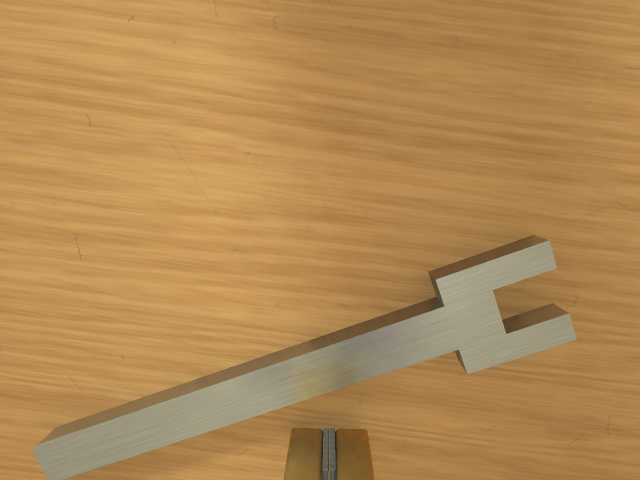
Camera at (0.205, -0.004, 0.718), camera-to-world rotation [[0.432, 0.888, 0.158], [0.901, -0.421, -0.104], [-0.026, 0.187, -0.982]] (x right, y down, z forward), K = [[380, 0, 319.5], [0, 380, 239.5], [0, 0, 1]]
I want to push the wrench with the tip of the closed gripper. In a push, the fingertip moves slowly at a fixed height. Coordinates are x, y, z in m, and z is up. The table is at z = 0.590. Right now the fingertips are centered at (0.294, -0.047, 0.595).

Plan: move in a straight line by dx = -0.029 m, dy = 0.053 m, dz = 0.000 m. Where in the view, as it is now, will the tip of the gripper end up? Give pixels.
(434, 319)

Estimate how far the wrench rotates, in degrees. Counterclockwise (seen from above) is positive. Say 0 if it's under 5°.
10
